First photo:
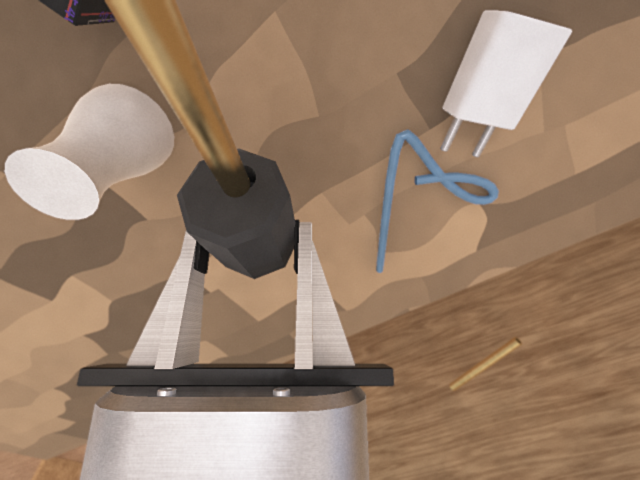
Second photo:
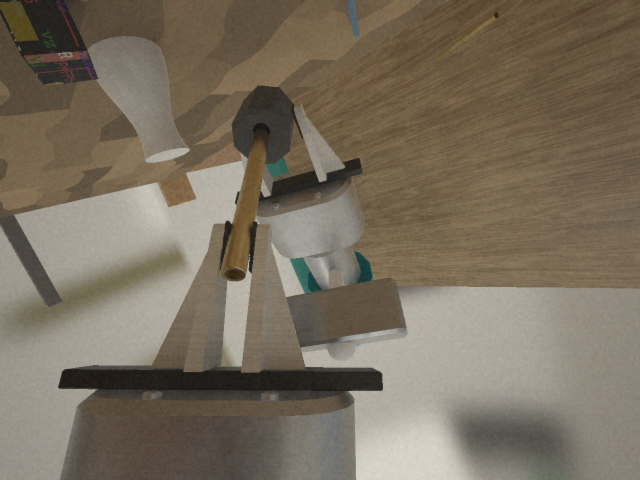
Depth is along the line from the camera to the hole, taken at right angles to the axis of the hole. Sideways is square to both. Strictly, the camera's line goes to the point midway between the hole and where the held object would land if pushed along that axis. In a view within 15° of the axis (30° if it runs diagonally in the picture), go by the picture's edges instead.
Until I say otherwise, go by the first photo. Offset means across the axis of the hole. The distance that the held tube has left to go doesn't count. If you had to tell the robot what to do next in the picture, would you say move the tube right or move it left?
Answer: I'd say move it right.

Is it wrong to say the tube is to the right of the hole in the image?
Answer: Yes

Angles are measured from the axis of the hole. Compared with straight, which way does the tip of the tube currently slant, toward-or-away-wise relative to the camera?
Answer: Away from the camera

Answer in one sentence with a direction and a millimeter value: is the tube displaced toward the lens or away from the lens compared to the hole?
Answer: It is displaced 2.0 mm toward the lens.
